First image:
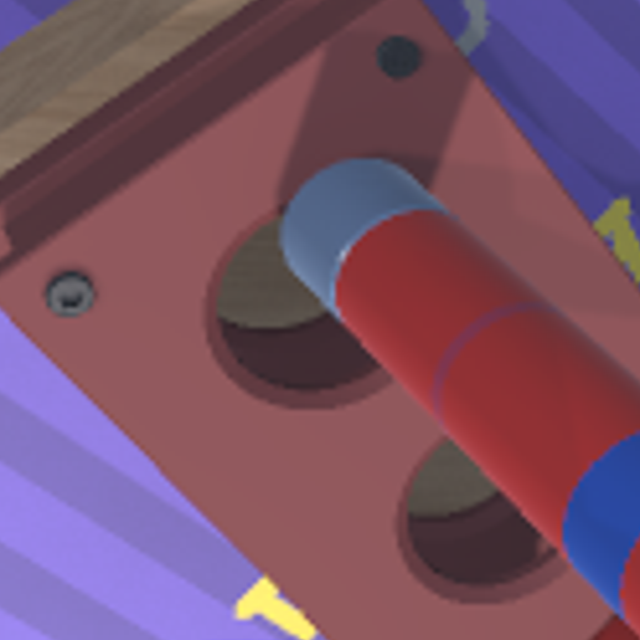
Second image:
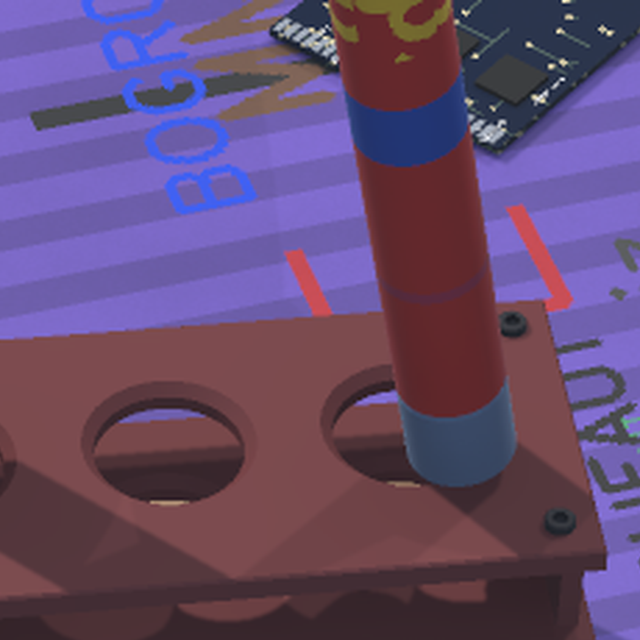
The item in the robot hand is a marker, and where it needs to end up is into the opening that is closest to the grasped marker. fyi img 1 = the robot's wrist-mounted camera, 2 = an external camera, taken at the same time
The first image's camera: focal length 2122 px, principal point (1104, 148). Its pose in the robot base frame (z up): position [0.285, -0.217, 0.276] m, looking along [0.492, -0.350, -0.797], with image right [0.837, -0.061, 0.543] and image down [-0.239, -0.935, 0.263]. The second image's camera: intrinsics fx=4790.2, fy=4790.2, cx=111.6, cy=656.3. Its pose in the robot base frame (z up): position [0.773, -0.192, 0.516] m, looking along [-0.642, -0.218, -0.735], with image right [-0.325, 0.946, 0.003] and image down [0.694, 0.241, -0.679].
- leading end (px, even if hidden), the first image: (349, 221)
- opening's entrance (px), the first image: (326, 303)
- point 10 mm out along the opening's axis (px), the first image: (351, 335)
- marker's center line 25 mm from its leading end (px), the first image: (454, 322)
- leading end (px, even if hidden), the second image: (462, 449)
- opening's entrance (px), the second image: (408, 423)
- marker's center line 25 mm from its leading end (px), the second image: (442, 323)
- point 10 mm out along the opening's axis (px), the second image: (411, 370)
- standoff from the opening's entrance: 1.3 mm
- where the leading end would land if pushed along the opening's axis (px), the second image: (461, 456)
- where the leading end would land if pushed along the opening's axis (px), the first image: (346, 217)

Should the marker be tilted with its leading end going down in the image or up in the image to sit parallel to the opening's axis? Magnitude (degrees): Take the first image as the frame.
7 degrees down

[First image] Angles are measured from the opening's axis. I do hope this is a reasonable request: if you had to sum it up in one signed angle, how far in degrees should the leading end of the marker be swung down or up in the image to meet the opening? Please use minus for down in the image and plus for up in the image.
-7°

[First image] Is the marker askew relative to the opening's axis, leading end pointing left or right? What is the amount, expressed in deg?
7 degrees left

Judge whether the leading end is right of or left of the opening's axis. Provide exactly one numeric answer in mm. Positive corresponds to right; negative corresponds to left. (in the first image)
3.0

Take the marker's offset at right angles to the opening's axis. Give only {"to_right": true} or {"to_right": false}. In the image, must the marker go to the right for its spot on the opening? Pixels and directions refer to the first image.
{"to_right": false}

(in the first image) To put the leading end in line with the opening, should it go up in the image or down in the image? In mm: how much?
8.9 mm down

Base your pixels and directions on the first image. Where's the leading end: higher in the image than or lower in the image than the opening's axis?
higher
